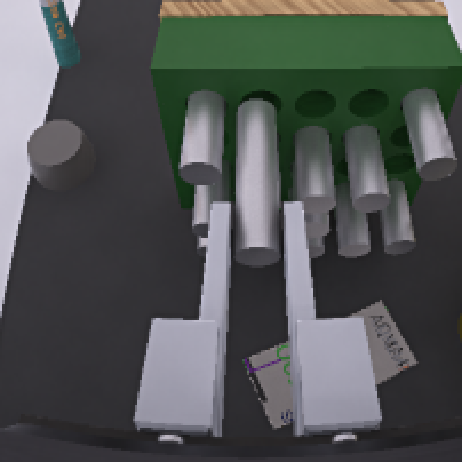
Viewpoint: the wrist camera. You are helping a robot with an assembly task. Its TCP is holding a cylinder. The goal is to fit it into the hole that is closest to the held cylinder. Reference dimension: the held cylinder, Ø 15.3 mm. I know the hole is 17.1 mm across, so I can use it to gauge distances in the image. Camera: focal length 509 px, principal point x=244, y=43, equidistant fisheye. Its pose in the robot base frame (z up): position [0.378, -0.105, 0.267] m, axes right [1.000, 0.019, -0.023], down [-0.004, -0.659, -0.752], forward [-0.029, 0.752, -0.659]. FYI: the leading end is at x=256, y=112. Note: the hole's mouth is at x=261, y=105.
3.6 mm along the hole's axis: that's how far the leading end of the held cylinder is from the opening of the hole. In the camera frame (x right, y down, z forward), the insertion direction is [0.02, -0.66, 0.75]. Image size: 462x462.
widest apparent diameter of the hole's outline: 42 px
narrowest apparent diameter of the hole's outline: 28 px
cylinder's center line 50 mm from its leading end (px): x=257, y=222
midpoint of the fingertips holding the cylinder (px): x=257, y=216
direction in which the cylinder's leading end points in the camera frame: [0.01, -0.66, 0.75]
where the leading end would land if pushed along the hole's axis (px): x=256, y=105
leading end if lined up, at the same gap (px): x=261, y=111

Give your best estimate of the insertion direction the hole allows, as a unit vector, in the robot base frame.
[0.00, 1.00, 0.00]

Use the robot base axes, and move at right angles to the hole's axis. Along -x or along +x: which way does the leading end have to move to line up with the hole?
+x

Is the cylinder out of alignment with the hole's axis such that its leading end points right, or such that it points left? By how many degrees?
left, 0.6 deg

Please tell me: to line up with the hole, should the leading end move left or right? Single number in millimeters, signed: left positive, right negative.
-1.9

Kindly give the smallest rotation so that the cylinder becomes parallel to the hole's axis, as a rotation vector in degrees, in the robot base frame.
[0, 0, -1]
